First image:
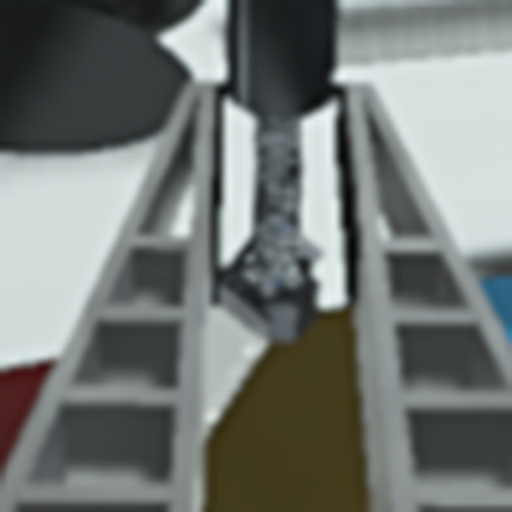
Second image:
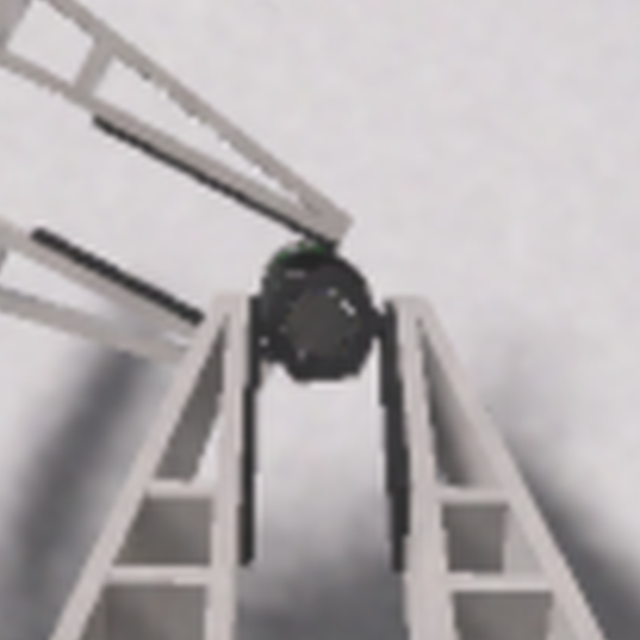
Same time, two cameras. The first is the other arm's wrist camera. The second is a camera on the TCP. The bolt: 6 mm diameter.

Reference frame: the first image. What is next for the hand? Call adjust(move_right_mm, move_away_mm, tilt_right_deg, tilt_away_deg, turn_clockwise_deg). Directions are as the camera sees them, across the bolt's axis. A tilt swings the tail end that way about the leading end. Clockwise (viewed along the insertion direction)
adjust(0.1, -0.1, 0, 0, 0)
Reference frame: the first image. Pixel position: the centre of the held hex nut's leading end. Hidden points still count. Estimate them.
(273, 277)
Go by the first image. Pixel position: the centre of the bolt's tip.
(274, 274)
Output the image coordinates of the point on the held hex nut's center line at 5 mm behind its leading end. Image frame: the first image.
(272, 312)
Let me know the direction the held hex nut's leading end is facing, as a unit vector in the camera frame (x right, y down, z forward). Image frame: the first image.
[0.02, -0.89, -0.45]
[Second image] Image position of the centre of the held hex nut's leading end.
(320, 322)
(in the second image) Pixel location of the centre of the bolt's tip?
(320, 321)
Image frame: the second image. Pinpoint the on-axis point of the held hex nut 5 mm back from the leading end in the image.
(321, 326)
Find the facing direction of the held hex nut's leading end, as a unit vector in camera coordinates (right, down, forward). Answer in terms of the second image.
[0.01, 0.01, 1.00]
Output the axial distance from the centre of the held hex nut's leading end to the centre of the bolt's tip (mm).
0 mm
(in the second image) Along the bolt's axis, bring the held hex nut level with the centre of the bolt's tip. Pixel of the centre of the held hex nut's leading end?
(320, 322)
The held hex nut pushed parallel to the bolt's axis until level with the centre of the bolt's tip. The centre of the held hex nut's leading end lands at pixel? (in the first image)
(273, 274)
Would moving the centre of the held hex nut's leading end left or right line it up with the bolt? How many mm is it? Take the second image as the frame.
0 mm
